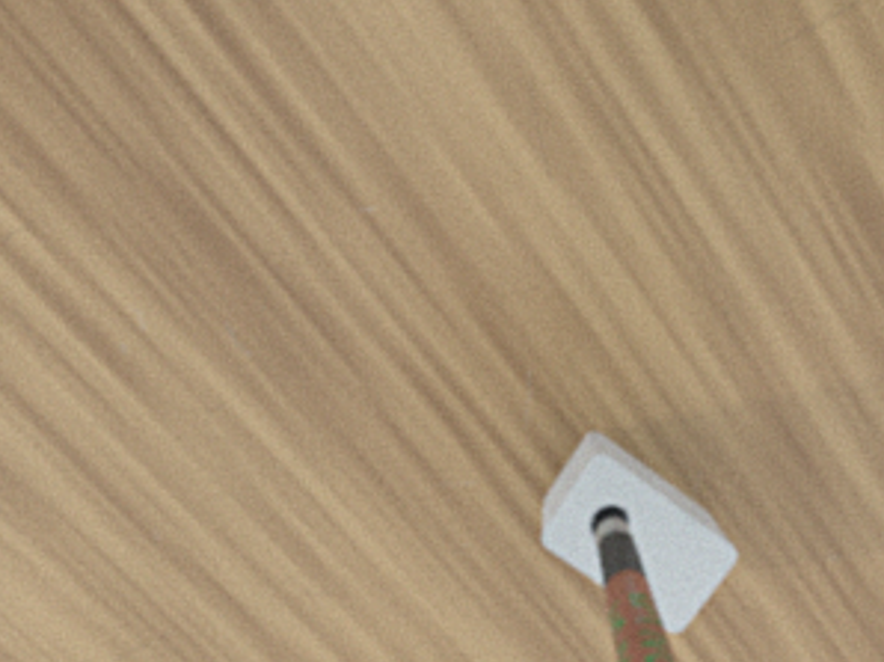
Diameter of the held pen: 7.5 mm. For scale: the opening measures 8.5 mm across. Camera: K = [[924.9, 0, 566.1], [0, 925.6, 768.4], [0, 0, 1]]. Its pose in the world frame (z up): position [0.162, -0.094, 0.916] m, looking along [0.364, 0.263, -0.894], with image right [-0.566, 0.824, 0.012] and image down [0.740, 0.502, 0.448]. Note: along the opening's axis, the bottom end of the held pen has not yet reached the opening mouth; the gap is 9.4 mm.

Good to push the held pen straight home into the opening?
Yes. It's lined up and straight, so guide it straight in.

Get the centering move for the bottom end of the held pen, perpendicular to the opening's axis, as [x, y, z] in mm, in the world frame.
[0.0, 0.0, 0.0]

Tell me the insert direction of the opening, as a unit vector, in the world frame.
[0.00, 0.00, -1.00]

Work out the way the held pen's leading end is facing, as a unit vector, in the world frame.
[0.00, 0.00, -1.00]
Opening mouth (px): [610, 525]
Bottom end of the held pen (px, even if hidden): [613, 535]
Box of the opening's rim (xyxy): [590, 505, 630, 545]
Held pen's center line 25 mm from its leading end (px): [621, 567]
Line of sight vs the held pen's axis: 13°
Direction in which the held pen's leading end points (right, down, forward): [-0.01, -0.45, 0.89]
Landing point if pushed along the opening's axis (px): [610, 525]
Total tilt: 0°
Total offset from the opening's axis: 0 mm
